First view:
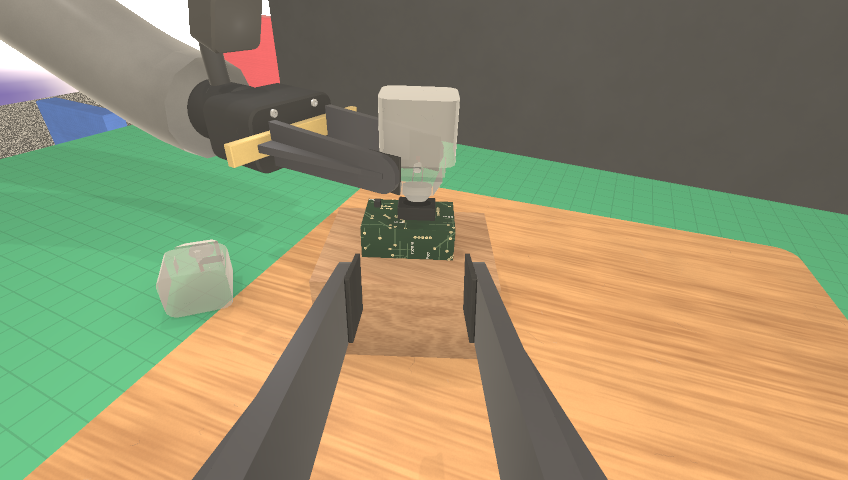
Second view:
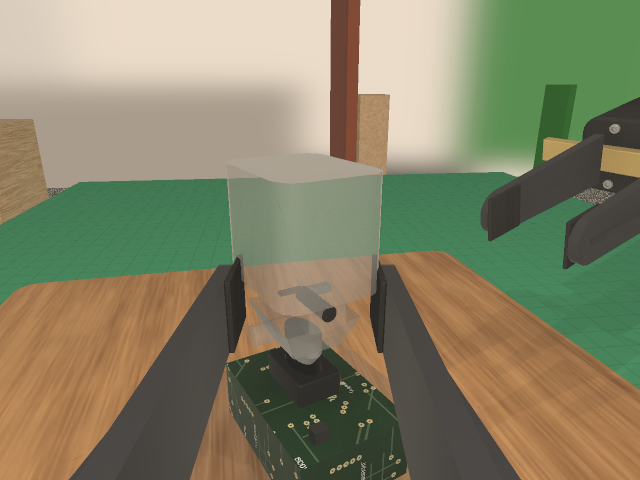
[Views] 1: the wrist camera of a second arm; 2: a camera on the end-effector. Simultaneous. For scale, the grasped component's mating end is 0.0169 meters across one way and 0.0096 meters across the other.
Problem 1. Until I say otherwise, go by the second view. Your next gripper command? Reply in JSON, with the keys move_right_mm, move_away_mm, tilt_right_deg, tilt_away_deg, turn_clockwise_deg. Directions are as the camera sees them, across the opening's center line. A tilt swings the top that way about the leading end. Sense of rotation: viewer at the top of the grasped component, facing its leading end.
{"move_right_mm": 0.0, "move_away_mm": 0.0, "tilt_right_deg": 0, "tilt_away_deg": 0, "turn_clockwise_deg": 0}
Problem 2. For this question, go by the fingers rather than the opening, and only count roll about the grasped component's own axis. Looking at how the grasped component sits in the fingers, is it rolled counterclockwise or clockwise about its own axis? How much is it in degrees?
Counterclockwise, 31°
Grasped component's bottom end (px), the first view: [416, 199]
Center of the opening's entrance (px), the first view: [416, 202]
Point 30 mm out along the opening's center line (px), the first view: [418, 154]
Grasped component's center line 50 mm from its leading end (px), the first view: [418, 114]
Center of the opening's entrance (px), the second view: [303, 360]
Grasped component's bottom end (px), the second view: [303, 356]
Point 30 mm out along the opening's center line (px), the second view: [302, 275]
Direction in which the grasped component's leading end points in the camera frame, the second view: [0.00, 0.94, 0.33]
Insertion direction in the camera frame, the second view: [0.00, 0.95, 0.32]
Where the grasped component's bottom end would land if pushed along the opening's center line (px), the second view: [303, 360]
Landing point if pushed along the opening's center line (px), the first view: [416, 202]
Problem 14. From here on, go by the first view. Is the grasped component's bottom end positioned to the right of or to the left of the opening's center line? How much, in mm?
0 mm
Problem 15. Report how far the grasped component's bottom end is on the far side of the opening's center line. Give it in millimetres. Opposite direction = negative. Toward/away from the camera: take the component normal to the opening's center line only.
0
